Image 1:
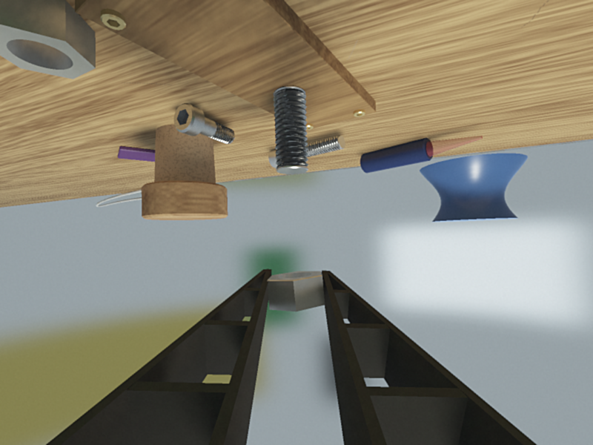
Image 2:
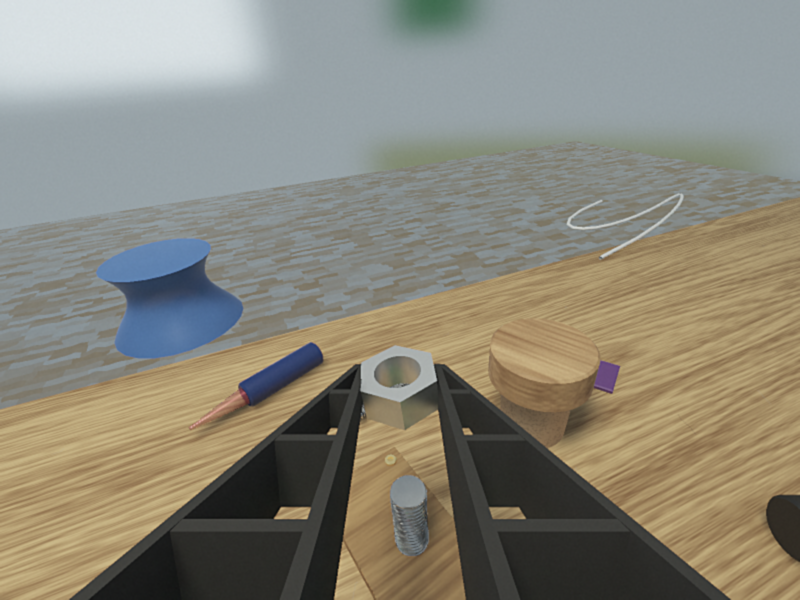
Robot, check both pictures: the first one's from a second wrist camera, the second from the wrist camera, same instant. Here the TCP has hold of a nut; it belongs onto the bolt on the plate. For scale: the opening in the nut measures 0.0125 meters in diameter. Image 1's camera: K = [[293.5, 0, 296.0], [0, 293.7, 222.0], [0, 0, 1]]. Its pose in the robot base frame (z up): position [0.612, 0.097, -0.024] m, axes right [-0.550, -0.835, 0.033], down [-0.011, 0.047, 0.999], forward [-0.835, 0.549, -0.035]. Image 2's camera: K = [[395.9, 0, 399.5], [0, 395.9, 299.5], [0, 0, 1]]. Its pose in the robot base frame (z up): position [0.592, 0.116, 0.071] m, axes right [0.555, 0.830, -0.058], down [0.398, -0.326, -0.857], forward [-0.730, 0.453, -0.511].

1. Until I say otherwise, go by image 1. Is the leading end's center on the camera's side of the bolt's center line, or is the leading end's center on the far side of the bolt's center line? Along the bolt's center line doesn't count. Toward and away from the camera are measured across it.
Far side
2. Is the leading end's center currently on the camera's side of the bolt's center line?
No
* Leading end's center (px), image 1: (295, 275)
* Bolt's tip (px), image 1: (292, 171)
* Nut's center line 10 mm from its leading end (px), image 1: (297, 302)
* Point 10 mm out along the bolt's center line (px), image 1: (293, 198)
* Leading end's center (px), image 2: (401, 399)
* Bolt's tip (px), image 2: (408, 490)
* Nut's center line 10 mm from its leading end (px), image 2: (397, 371)
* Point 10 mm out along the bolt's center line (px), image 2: (406, 470)
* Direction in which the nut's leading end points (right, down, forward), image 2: [0.12, 0.85, 0.51]
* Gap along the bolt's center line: 37.6 mm
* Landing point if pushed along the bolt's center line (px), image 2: (408, 484)
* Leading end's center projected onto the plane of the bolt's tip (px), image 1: (291, 172)
